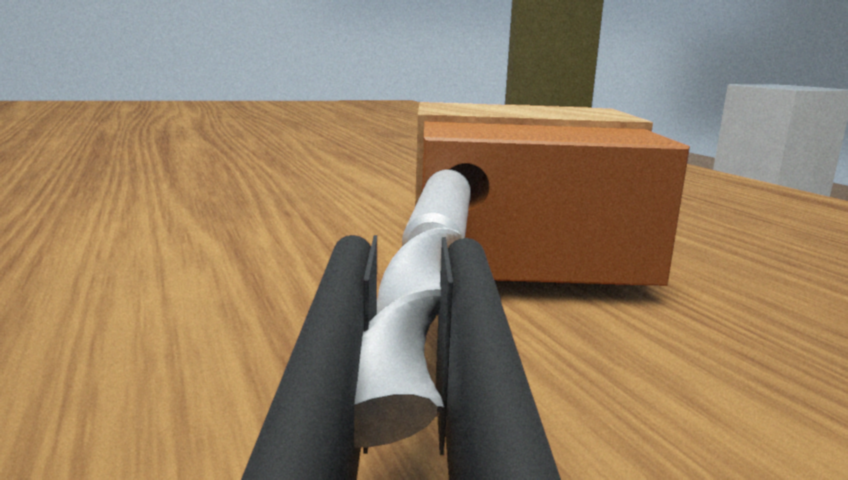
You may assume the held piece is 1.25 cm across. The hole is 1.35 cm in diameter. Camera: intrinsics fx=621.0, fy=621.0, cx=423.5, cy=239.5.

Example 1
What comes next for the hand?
Tilt the held piece's rear end 5.2° right, pivoting on its leading end. Move the held piece 4.9 mm right and 1.2 mm up in the image. Then push it straight in.
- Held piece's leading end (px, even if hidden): [447, 191]
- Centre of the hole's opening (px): [465, 186]
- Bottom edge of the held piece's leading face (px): [447, 209]
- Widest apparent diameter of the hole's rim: 49 px
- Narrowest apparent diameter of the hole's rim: 47 px
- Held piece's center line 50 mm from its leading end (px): [432, 244]
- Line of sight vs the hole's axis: 12.8°
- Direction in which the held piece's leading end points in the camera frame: [0.10, -0.29, 0.95]

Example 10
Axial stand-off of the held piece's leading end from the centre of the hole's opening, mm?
Unclear from nearly end-on: about 0 to 6 mm. A look from the side would help.
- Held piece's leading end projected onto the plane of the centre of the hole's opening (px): [447, 191]
